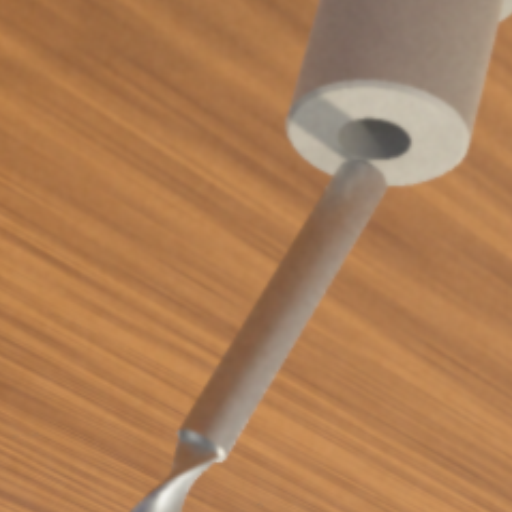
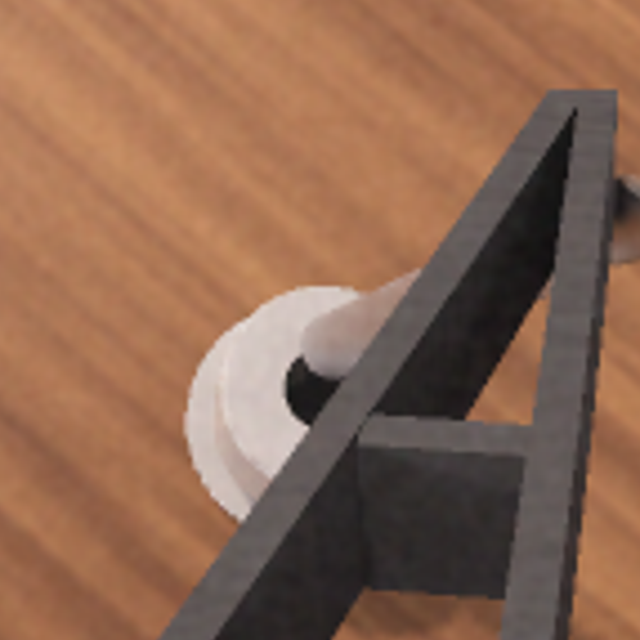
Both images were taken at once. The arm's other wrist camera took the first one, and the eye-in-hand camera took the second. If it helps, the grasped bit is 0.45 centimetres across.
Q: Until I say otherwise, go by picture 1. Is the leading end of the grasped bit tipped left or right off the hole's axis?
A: right
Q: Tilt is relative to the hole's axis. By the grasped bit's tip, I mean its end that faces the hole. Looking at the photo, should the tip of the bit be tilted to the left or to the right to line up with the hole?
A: To the left.
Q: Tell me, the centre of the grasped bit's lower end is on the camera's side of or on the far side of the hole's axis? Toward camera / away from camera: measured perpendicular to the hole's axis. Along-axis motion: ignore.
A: far side
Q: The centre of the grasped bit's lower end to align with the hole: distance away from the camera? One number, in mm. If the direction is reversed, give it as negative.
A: -2.7
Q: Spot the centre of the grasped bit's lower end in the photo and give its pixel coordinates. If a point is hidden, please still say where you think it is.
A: [364, 174]
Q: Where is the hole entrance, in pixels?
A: [373, 139]
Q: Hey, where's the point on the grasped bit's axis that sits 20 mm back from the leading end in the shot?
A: [249, 364]
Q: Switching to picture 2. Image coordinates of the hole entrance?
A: [327, 388]
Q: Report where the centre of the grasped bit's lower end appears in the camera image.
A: [328, 347]
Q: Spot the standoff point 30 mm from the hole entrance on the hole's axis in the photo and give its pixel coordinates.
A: [373, 307]
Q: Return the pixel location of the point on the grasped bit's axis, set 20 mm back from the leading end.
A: [441, 299]
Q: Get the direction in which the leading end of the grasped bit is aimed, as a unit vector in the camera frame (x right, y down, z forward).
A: [-0.41, 0.32, 0.85]
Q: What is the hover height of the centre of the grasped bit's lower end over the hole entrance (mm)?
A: 1.7
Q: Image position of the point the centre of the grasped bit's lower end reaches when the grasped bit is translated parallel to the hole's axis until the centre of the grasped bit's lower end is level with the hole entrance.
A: [326, 351]
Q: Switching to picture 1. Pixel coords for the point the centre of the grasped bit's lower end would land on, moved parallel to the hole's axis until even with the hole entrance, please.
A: [369, 157]
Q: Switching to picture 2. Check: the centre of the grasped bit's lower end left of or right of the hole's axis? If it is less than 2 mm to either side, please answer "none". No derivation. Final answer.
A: none
